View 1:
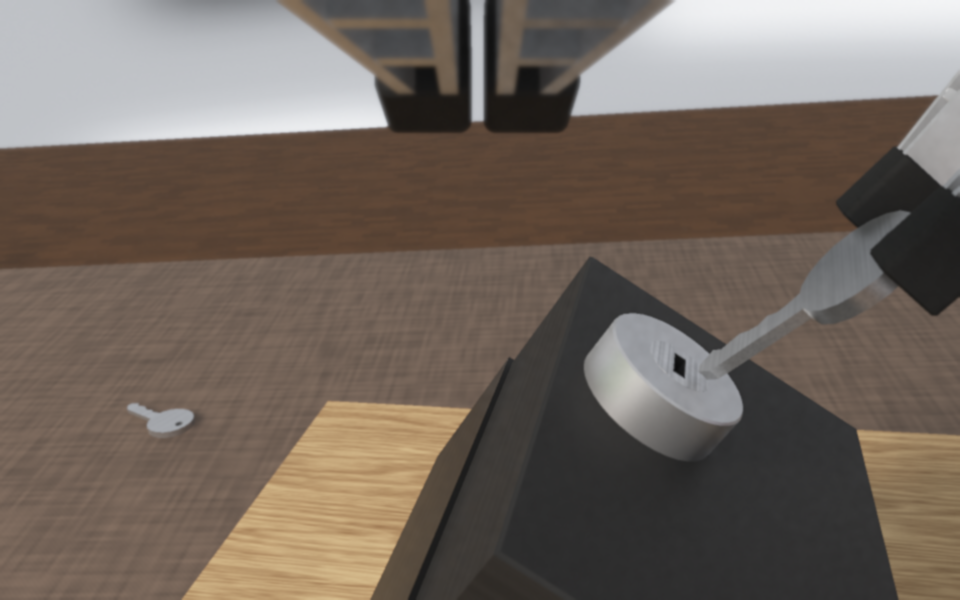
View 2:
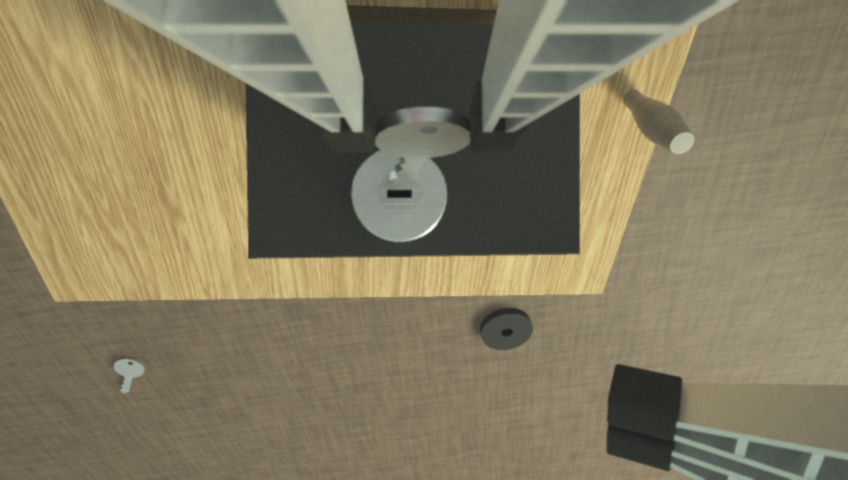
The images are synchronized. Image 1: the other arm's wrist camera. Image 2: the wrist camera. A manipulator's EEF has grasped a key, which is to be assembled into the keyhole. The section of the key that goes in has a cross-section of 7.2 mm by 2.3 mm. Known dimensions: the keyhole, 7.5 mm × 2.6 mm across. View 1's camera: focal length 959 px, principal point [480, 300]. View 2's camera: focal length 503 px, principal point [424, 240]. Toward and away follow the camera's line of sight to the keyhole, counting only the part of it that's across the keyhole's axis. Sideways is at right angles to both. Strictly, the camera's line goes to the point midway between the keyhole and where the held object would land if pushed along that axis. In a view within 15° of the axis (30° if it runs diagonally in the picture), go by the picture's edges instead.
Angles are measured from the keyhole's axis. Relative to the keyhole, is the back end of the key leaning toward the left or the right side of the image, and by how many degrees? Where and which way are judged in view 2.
Toward the right side, 7 degrees
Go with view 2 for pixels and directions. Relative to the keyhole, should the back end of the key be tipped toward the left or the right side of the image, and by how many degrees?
Toward the left side, 7 degrees
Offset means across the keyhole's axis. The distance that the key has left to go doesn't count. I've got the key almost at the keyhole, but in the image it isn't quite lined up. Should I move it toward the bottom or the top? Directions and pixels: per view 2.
bottom
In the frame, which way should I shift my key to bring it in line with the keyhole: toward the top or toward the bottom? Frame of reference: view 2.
bottom
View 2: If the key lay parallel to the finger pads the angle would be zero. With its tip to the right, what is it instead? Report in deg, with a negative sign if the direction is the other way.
-12
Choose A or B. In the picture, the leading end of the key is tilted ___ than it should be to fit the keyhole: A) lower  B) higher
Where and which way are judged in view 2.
A
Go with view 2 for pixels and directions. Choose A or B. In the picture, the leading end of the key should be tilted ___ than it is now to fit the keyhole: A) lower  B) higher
B
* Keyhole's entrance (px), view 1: [679, 365]
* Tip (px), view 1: [703, 372]
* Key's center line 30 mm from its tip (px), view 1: [840, 281]
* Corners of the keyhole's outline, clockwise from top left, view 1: [674, 352], [685, 360], [684, 379], [672, 371]
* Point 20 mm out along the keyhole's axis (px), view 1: [747, 285]
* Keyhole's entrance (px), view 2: [399, 193]
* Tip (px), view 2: [399, 179]
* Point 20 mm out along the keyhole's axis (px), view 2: [402, 188]
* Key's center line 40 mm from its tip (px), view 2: [428, 124]
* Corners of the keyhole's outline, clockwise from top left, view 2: [387, 189], [412, 189], [412, 198], [387, 198]
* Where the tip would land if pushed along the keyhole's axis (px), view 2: [399, 179]
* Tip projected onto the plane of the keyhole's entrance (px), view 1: [698, 377]
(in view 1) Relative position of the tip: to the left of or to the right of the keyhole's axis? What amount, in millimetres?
Right, 4.0 mm
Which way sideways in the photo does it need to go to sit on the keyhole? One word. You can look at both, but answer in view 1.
left
